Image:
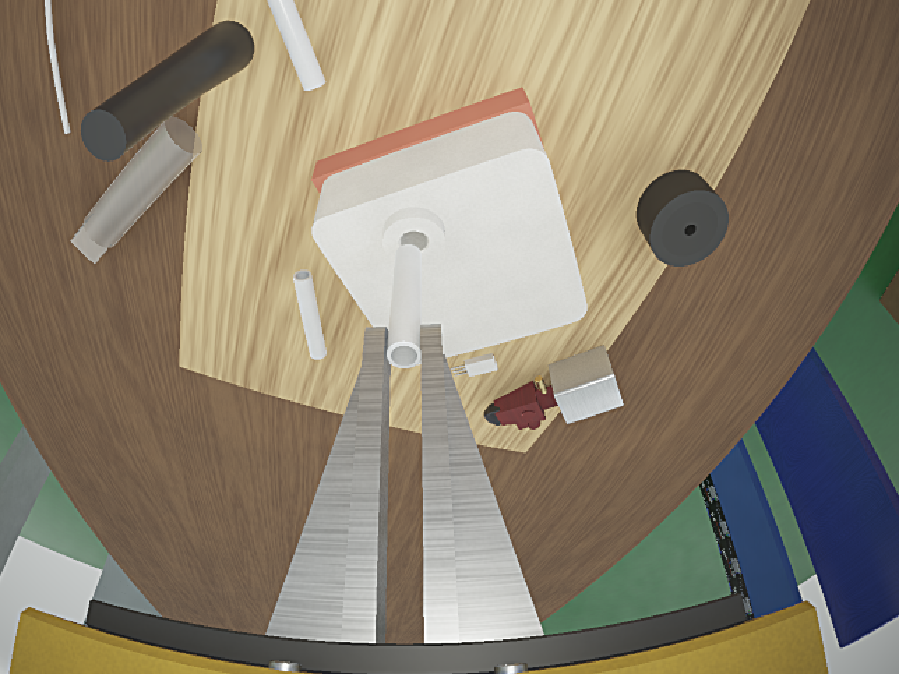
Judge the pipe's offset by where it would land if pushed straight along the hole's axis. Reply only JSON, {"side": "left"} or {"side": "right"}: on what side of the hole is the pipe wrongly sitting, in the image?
{"side": "left"}
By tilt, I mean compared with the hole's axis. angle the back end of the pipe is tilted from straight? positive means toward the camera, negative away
+12.0°
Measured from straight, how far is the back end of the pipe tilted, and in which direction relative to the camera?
12.0°, toward the camera
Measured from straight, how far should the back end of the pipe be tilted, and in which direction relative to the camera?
12.0°, away from the camera
